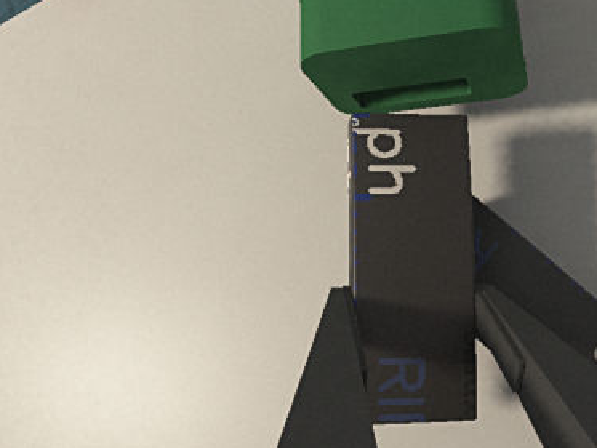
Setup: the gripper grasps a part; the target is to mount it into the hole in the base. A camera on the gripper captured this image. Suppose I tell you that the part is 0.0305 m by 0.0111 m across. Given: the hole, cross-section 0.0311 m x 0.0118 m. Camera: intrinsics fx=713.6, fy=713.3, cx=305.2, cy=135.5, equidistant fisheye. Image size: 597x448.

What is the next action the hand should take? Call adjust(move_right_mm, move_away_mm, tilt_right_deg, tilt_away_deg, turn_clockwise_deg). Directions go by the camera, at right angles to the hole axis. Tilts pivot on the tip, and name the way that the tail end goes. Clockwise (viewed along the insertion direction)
adjust(1.7, 0.8, 1, -3, -22)

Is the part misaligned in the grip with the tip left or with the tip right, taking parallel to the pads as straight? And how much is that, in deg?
Right, 1 degree

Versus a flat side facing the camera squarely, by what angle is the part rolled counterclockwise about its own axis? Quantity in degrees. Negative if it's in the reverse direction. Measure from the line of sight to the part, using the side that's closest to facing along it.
-10
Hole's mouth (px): x=412, y=93
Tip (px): x=407, y=120
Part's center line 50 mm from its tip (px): x=411, y=312
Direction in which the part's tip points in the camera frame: [0.01, -0.96, 0.28]
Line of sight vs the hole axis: 68 degrees
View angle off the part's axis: 73 degrees
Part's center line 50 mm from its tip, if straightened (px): x=415, y=311
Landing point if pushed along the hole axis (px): x=405, y=93
